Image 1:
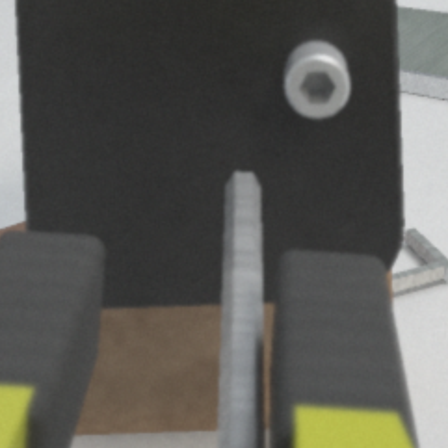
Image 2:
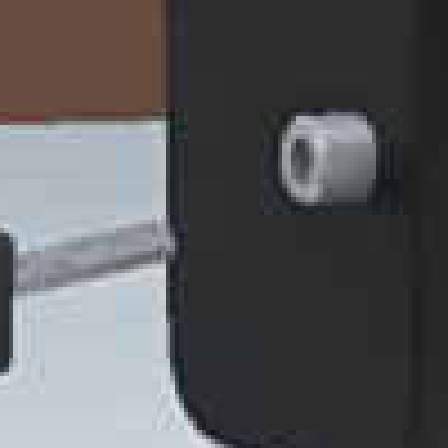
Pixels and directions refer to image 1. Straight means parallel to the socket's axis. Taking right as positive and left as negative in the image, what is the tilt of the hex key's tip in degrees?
-2°
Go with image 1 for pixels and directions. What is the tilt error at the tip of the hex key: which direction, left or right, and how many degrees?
Left, 2°
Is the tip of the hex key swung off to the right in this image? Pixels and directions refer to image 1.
No.
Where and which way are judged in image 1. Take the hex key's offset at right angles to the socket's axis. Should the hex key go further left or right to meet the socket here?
right
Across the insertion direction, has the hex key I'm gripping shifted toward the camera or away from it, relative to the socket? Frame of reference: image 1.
It has shifted away from the camera.
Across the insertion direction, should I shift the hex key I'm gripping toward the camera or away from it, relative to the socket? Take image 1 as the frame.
I should shift it toward the camera.
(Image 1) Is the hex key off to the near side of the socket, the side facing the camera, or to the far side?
far
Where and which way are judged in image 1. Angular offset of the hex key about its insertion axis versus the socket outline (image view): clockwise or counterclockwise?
clockwise
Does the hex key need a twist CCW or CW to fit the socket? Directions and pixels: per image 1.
It needs a 6° twist CCW.
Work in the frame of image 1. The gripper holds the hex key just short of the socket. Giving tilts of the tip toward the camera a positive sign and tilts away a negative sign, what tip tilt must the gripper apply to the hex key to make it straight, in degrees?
-9°
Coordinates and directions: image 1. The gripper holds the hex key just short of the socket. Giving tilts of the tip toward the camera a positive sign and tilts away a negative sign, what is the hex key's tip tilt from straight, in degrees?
+9°
